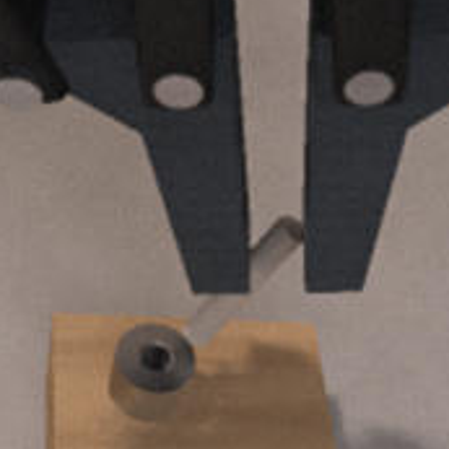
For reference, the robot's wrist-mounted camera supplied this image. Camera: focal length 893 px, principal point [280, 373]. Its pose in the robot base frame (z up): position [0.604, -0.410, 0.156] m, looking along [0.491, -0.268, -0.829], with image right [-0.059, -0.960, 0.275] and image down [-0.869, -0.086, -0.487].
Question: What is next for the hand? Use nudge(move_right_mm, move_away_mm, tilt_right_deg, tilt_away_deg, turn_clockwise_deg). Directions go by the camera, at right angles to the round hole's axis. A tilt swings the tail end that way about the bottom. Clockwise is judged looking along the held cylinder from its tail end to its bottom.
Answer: nudge(-4.7, -4.6, -17, -14, 0)

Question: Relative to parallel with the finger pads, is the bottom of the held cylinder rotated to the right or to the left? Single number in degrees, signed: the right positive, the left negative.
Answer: -36

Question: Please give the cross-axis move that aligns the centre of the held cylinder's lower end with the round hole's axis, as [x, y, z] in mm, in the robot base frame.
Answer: [-3.2, 5.8, 0.0]

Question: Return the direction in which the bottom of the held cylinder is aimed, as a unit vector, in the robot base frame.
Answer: [-0.14, 0.34, -0.93]

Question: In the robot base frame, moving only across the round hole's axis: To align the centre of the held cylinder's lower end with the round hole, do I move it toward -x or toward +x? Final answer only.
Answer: -x

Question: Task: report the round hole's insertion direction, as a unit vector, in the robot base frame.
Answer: [0.00, 0.00, -1.00]

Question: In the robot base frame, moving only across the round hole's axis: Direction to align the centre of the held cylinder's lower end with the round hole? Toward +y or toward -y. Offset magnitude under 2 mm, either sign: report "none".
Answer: +y

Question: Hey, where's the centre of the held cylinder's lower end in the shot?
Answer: [194, 336]

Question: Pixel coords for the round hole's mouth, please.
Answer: [156, 357]

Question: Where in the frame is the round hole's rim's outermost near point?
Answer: [151, 370]

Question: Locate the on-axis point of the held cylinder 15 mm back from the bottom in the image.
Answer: [245, 279]

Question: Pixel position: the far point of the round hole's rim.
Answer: [160, 344]

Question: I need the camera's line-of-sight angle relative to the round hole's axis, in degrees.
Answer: 32

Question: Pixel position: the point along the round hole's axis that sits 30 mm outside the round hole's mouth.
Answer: [192, 242]

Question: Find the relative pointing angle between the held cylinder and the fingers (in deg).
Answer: 40

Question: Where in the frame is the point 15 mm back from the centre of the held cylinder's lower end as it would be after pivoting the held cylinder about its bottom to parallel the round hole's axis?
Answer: [214, 283]

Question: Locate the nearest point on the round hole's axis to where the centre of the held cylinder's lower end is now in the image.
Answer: [158, 350]
